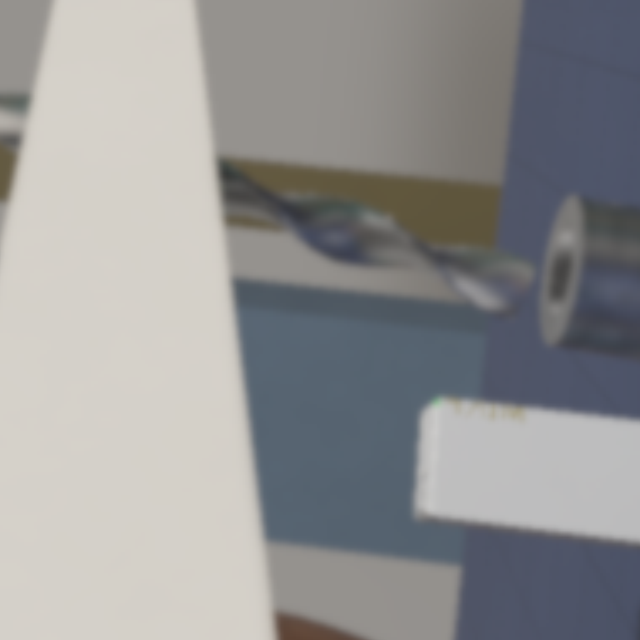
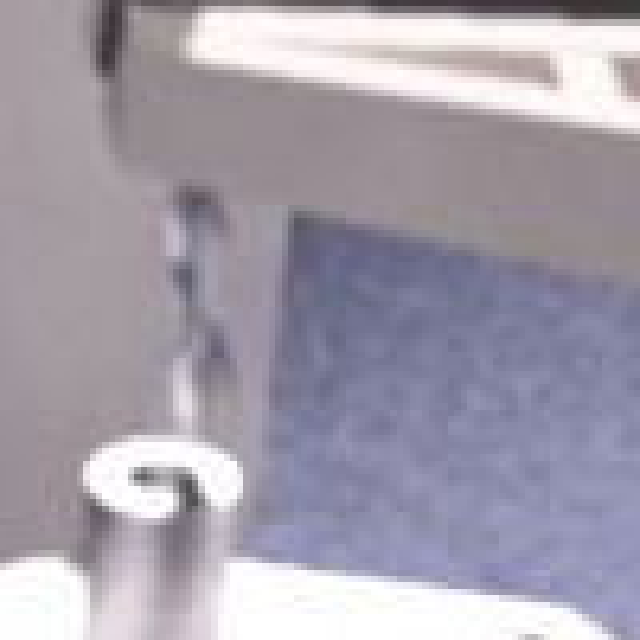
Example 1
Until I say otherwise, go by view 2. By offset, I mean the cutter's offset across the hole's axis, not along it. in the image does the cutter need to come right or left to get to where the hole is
left
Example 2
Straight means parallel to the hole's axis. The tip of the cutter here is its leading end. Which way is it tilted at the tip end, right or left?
right
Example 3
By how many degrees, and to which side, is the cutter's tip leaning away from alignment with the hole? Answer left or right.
7 degrees, right
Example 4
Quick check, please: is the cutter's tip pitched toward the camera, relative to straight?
Yes
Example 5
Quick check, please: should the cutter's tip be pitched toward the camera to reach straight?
No
